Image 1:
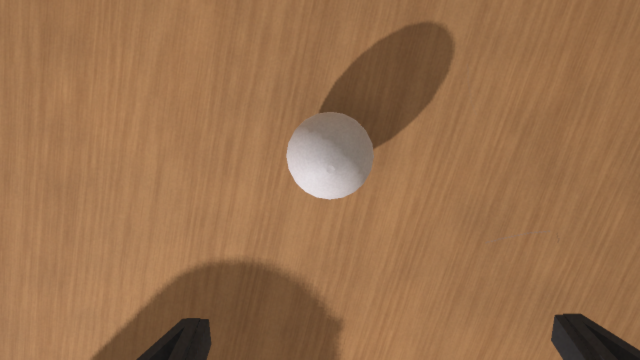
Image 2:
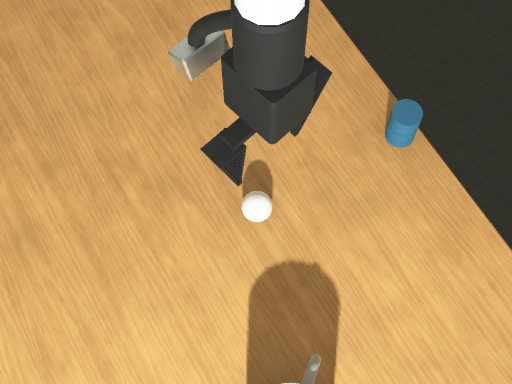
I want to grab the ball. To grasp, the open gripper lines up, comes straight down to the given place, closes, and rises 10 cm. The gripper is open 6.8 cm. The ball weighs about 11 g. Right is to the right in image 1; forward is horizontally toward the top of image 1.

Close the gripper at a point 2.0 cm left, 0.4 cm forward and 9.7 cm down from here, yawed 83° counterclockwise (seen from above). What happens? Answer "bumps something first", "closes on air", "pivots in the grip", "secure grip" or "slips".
slips
